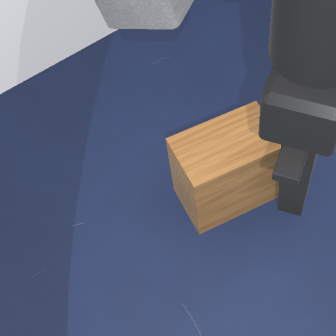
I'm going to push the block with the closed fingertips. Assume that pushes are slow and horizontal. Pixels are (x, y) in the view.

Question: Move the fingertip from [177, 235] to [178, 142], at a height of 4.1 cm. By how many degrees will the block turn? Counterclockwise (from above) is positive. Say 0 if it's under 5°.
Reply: -22
